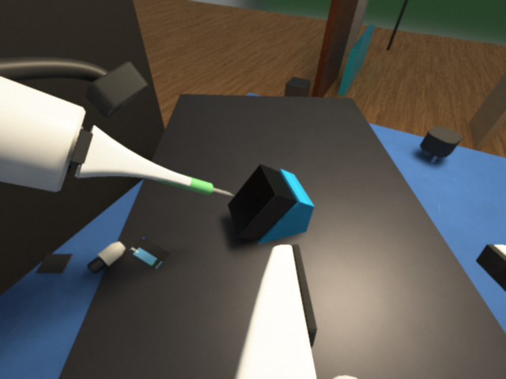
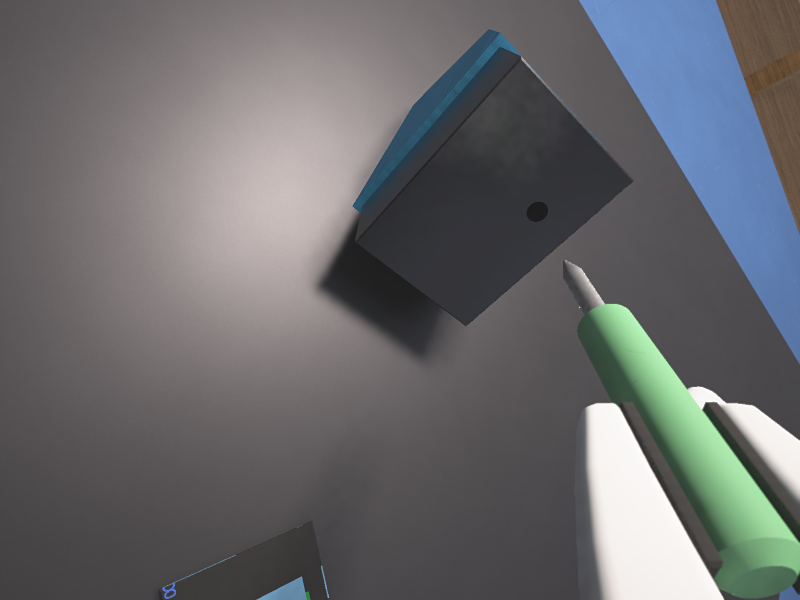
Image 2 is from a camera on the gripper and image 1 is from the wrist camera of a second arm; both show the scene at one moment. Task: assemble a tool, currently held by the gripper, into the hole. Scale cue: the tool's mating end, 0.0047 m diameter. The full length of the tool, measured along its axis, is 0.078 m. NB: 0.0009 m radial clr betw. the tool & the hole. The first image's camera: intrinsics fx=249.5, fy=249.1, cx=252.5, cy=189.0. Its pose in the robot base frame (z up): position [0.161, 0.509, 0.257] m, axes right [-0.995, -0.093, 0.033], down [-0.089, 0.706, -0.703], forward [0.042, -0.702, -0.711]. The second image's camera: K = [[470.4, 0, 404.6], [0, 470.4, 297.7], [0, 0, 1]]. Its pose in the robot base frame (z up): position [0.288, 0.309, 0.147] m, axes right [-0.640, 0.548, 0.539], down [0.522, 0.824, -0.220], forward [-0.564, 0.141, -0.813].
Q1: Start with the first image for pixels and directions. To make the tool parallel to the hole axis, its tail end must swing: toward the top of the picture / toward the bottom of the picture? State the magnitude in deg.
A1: 0°
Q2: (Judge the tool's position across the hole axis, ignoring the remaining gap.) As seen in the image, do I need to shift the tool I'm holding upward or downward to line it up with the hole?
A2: upward
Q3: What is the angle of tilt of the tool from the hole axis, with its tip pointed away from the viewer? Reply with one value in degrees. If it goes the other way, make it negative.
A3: 0
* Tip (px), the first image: [234, 196]
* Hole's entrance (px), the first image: [256, 201]
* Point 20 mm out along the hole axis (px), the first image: [242, 197]
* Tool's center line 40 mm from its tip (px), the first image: [198, 186]
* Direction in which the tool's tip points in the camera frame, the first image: [0.76, 0.24, 0.60]
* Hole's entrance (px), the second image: [537, 211]
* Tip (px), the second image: [564, 261]
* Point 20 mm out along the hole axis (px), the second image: [555, 239]
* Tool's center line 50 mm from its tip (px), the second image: [652, 404]
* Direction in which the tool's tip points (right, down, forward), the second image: [0.00, -0.53, 0.85]
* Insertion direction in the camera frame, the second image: [0.00, -0.53, 0.85]
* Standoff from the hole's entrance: 0.0299 m
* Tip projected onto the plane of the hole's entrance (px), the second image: [536, 215]
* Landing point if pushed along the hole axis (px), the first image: [256, 202]
